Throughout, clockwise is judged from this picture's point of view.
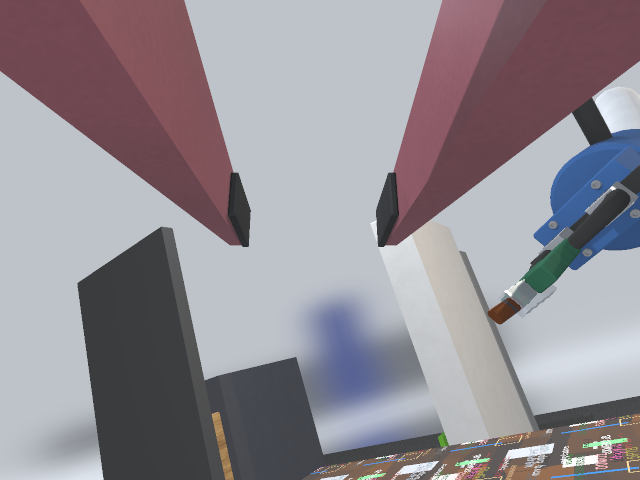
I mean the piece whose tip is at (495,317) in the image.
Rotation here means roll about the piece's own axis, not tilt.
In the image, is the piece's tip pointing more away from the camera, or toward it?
toward
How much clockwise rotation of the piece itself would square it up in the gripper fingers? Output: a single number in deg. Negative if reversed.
8.8
